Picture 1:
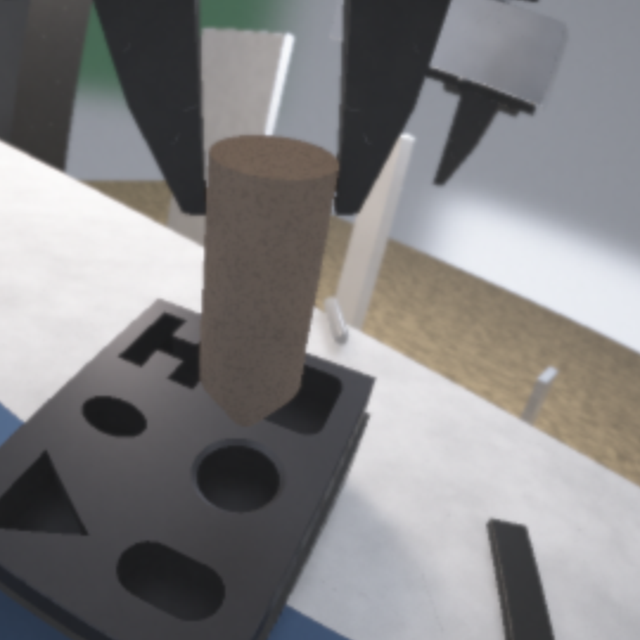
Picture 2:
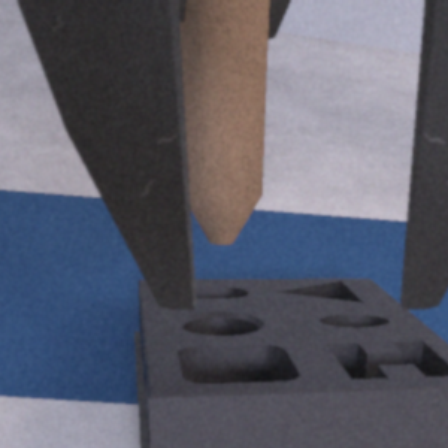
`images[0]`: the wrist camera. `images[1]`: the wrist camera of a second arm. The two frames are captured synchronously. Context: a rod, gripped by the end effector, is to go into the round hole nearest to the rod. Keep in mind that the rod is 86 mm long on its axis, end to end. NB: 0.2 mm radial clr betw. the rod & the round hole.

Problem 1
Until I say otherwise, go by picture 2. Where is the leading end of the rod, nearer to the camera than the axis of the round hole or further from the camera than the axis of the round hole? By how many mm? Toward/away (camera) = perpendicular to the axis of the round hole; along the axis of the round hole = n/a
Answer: 0.1 mm nearer
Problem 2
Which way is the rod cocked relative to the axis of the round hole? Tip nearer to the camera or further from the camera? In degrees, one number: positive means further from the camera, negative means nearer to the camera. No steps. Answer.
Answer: 1
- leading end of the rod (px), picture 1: [245, 416]
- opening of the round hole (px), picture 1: [238, 474]
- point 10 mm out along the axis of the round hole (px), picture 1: [240, 457]
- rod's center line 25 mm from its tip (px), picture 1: [251, 357]
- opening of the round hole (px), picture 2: [220, 323]
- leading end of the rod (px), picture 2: [221, 242]
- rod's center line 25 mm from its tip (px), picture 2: [222, 173]
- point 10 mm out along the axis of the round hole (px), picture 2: [221, 298]
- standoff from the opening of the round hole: 31.5 mm
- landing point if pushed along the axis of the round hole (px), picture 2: [220, 323]
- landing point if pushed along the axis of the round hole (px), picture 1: [238, 474]
